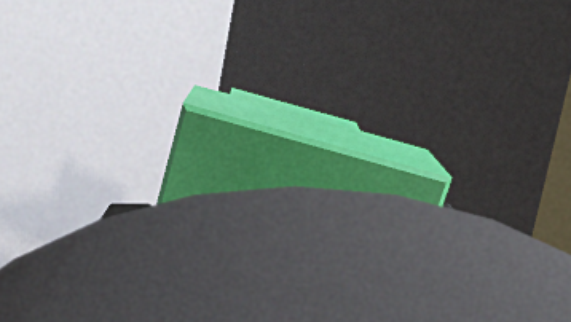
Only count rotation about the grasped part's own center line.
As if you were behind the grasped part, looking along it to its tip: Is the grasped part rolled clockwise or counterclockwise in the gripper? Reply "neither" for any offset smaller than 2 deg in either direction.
clockwise
